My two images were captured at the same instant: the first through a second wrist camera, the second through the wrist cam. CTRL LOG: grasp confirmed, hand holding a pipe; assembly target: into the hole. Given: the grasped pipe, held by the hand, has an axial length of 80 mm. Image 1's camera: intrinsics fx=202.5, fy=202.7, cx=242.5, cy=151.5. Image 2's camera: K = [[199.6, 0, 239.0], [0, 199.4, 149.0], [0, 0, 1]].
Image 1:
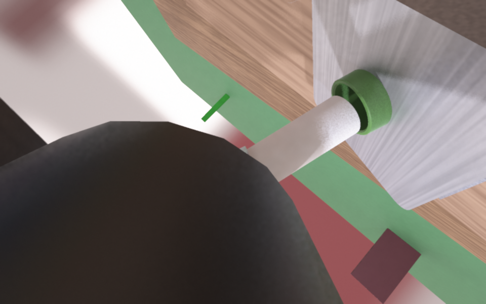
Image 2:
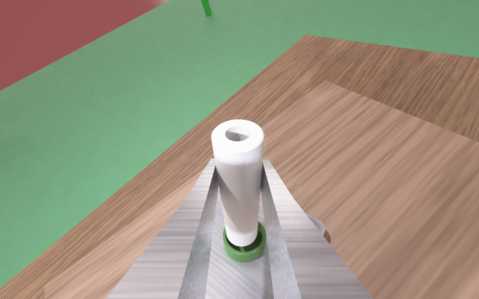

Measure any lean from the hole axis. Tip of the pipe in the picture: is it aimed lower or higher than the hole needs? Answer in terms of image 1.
higher
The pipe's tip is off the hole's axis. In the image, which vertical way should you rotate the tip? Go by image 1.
Down
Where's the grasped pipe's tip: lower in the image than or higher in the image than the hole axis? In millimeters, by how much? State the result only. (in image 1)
Lower, 1.5 mm
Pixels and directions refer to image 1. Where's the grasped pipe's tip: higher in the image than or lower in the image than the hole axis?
Lower
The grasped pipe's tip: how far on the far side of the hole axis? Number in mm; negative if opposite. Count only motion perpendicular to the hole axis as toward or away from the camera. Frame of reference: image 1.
+0.7
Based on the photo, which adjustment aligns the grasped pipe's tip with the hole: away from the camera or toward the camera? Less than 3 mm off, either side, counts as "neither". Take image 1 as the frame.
neither
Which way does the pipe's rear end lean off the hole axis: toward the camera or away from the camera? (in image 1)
Toward
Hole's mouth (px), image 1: x=348, y=108
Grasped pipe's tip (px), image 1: x=342, y=115
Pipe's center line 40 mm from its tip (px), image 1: x=271, y=160
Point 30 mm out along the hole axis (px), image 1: x=290, y=138
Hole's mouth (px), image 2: x=244, y=233
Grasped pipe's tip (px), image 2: x=241, y=230
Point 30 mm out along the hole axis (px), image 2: x=244, y=202
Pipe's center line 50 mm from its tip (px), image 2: x=239, y=182
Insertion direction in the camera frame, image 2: [0.02, 0.83, 0.56]
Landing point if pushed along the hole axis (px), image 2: x=241, y=233
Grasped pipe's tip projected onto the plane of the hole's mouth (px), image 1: x=349, y=111
